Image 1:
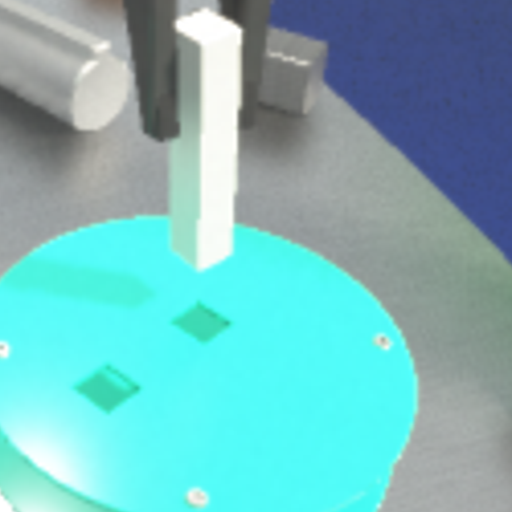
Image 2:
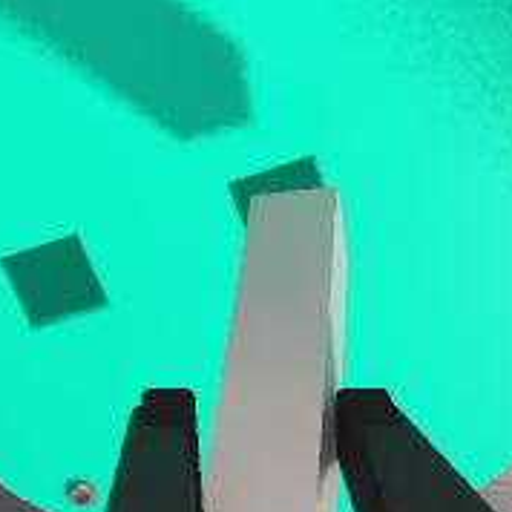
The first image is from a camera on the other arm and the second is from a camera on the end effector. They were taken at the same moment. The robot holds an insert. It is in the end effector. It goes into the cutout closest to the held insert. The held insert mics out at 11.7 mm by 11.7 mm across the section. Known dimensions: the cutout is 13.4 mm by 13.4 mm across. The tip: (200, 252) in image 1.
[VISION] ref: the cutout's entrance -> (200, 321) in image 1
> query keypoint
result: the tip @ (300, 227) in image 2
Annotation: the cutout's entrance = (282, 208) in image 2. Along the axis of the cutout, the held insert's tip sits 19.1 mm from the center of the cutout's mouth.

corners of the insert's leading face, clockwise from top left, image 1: (169, 249), (202, 233), (230, 255), (197, 273)
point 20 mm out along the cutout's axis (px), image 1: (209, 265)
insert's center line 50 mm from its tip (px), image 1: (204, 98)
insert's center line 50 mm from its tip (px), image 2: (276, 450)
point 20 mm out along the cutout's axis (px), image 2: (289, 272)
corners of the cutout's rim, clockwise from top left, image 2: (226, 185), (311, 157), (337, 231), (254, 257)
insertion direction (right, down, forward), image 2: [0.06, -0.54, 0.84]
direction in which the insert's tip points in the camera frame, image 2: [0.16, -0.57, 0.81]
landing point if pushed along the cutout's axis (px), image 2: (292, 168)
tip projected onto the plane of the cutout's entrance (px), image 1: (192, 305)
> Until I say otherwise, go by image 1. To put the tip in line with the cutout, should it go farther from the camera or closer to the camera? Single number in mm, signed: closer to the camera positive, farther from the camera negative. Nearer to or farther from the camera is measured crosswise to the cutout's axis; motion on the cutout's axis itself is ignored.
6
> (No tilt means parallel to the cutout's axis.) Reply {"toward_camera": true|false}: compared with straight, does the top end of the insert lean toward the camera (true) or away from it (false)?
{"toward_camera": true}
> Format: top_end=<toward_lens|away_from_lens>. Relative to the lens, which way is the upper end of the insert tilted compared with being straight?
top_end=toward_lens
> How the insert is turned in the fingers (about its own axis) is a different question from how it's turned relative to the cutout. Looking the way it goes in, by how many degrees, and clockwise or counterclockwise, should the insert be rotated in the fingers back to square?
It should be rotated 11° clockwise back to square.
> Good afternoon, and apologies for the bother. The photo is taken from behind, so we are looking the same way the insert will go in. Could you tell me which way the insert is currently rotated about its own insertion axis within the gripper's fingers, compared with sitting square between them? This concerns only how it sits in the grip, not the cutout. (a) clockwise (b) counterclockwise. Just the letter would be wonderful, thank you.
b
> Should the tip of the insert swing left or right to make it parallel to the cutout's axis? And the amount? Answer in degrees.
left, 4°
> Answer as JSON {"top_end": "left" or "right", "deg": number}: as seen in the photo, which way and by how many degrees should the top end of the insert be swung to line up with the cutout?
{"top_end": "right", "deg": 4}
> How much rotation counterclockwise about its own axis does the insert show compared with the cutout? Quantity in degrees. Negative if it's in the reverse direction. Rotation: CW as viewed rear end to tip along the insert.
-10
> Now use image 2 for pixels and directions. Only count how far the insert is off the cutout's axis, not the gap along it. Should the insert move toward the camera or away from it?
away
